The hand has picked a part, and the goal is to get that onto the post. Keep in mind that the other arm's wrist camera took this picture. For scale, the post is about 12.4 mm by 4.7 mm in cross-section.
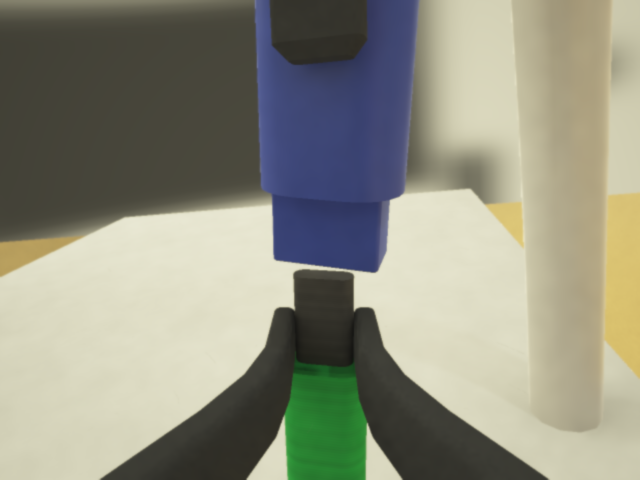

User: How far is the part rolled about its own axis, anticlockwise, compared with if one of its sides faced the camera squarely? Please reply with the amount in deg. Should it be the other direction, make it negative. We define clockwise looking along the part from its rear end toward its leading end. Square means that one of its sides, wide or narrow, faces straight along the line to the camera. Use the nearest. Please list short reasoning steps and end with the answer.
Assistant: Across its leading end, its midline runs from [282, 250] to [382, 262]
Square to the camera, that would run from [279, 255] to [383, 257]
So it's rolled about 15° clockwise
=> -15

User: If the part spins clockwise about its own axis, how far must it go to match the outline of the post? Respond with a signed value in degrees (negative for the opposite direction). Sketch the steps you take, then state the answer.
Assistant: Across its leading end, its midline runs from [282, 250] to [382, 262]
Matched to the post, that would run from [281, 252] to [383, 260]
So it's rolled about 6° clockwise
=> -6

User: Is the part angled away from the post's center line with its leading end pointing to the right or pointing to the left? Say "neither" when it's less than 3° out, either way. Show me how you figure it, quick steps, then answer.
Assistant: Leading end at [331, 256]
30 mm back along its center line: [335, 77]
If it were straight, that would be at [329, 77]
The difference has a component of 5.2 px to the right
At about 6.37 px/mm, that's 5.2 / 6.37 = 0.8 mm
Its rear end leans asin(0.8 / 30) = 2° that way, so its leading end points to the left
=> neither

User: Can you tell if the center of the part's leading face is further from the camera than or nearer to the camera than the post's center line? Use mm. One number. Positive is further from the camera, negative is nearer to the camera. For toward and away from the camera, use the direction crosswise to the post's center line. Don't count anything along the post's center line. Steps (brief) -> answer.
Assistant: Leading end at [331, 256], post at [323, 274]
Gap along the axis ≈ 7.1 mm
Pushed straight on, it lands at [331, 292]
Its miss has a component of 18.2 px nearer to the camera
Scale that way ≈ 2.11 px/mm
Offset = 18.2 / 2.11 = 8.6 mm
=> -8.6

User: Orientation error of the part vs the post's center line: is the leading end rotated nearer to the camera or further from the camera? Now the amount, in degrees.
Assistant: 2° further

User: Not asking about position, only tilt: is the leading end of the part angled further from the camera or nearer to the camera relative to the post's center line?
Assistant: Further
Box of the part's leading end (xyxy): [271, 240, 387, 274]
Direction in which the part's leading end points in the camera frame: [-0.01, 0.94, 0.34]
